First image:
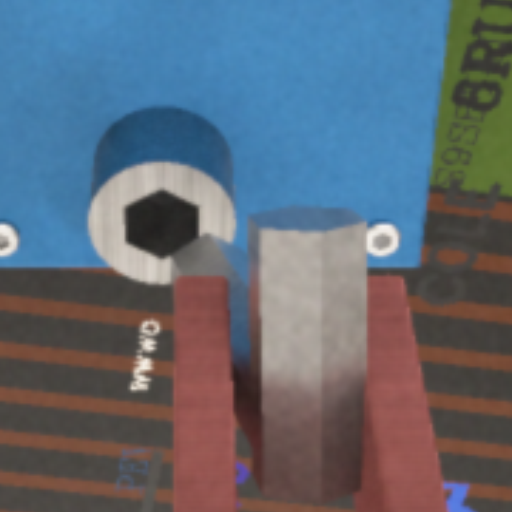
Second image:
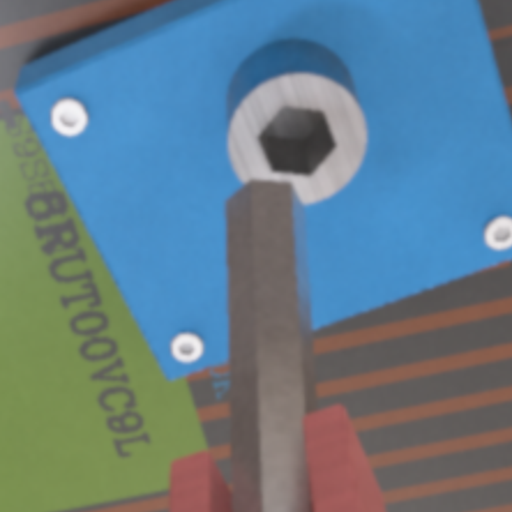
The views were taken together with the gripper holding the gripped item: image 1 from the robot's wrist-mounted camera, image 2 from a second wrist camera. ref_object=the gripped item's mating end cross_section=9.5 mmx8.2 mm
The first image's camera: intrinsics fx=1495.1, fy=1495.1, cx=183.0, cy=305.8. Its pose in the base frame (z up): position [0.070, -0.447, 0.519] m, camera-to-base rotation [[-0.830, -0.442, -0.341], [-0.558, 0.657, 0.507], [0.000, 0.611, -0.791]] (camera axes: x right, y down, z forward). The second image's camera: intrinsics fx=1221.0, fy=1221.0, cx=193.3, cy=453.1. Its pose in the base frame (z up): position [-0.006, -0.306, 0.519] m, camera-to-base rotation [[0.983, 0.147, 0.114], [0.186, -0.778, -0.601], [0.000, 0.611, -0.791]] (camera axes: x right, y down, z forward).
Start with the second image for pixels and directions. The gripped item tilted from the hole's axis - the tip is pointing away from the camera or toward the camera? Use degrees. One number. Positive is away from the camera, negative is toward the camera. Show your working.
If it were straight, the gripped item would be seen about 26° from end-on
It's seen about 49° from end-on
Its tail end leans 49 - 26 = 23° away from the camera, so its tip points toward the camera
=> -23
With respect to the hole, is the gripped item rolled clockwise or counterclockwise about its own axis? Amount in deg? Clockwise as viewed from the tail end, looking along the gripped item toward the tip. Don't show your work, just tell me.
0°
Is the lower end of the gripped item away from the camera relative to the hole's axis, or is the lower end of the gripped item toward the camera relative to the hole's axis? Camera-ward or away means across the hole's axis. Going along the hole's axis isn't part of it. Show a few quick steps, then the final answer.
The second image: tip at (264, 200), hole at (297, 141)
The first image: tip at (207, 272), hole at (162, 224)
Let g be the gap along the axis, d the offset away from the second image's camera, and s the offset to the right in the second image
s ≈ -4.8 mm
In the second image it looks 5.9 mm out along the axis: 0.4 g + 0.91 d + 0.03 s = 5.9
In the first image it looks 5.1 mm out along the axis: 0.57 g - 0.8 d - 0.17 s = 5.1
Solving: g = 10.4 mm, d = 2.1 mm
=> Away
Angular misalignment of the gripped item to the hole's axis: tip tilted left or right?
Right
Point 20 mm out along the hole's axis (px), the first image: (159, 333)
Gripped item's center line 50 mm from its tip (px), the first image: (313, 435)
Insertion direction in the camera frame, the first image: [0.00, -0.61, 0.79]
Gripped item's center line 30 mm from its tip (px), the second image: (274, 420)
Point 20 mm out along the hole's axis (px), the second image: (309, 216)
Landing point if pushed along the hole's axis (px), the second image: (260, 162)
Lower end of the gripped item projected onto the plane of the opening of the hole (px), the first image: (206, 219)
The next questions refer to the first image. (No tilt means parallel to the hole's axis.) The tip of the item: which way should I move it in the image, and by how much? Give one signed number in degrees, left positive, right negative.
-9°
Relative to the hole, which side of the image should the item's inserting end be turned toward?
Right
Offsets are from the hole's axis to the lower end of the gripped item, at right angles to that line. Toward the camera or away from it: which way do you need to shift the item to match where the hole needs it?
Away
